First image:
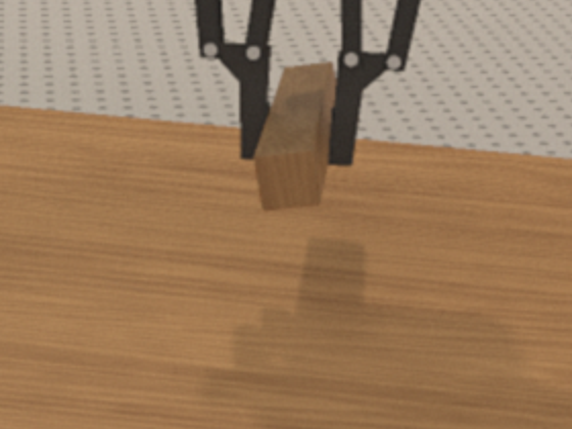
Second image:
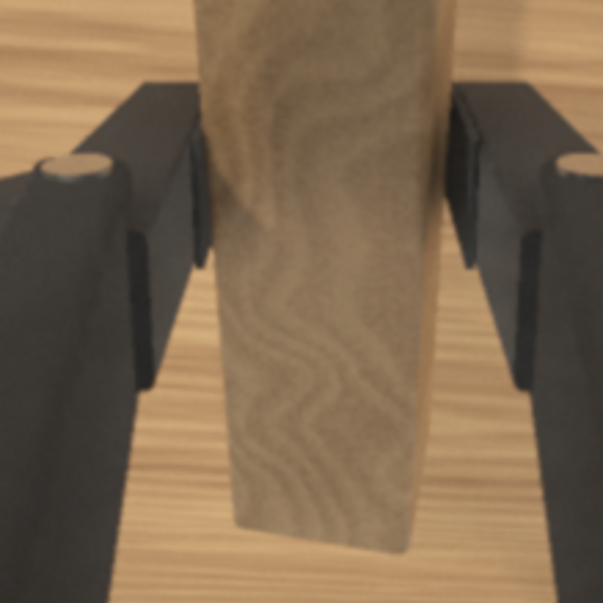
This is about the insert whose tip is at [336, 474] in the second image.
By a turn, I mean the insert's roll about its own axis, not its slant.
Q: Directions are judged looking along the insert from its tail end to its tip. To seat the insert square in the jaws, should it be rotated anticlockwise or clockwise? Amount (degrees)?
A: 11 degrees anticlockwise
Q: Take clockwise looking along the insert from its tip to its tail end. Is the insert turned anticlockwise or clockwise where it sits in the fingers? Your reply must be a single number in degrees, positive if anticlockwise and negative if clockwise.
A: 11
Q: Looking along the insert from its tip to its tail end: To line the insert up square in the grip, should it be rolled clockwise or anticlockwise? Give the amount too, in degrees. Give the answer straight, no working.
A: 11 degrees clockwise
